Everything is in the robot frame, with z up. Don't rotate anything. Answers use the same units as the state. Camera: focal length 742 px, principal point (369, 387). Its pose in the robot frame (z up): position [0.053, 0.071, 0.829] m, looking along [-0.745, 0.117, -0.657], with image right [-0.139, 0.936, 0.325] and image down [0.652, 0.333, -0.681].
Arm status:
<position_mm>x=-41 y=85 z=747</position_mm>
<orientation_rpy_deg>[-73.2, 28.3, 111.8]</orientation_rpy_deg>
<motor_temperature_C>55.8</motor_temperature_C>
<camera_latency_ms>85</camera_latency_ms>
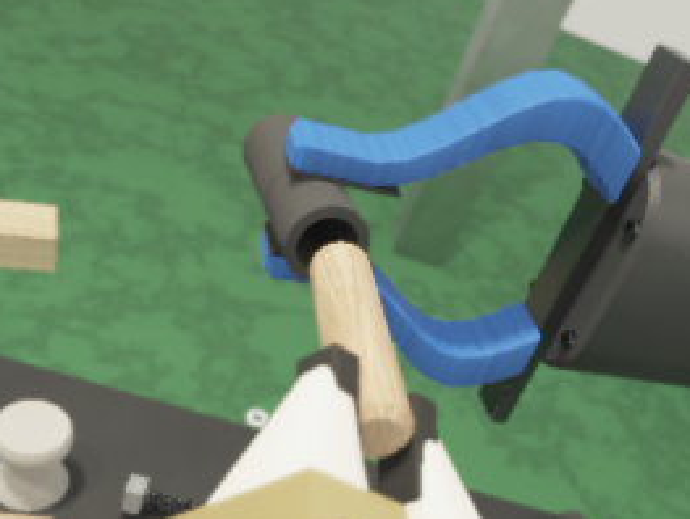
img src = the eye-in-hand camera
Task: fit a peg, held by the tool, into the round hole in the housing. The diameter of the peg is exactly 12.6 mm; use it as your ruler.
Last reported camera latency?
85 ms
